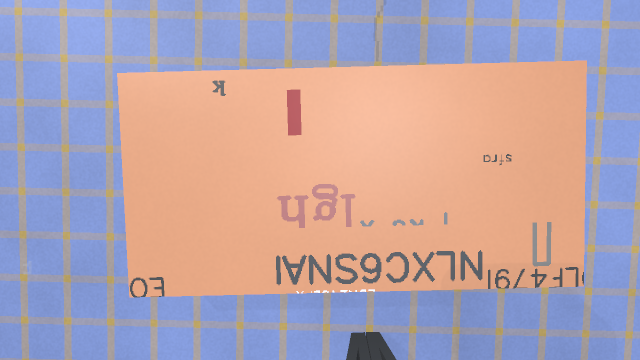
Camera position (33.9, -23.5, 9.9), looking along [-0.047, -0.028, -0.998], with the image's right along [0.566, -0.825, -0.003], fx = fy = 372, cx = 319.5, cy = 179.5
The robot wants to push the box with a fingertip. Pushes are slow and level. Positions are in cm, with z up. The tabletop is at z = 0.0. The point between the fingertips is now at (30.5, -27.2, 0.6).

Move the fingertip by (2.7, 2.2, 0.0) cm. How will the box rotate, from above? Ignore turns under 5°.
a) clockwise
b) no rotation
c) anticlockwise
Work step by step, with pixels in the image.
The push goes from (365, 348) to (355, 215).
In the image, it goes mostly up.
The center of mass is at (349, 178).
The push's line passes through the center of mass.
Pushing up, through the center of mass, slides it with almost no turn.
Answer: b

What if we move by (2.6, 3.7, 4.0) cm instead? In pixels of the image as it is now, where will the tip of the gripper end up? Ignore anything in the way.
(289, 199)

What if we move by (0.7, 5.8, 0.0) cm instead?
(191, 199)
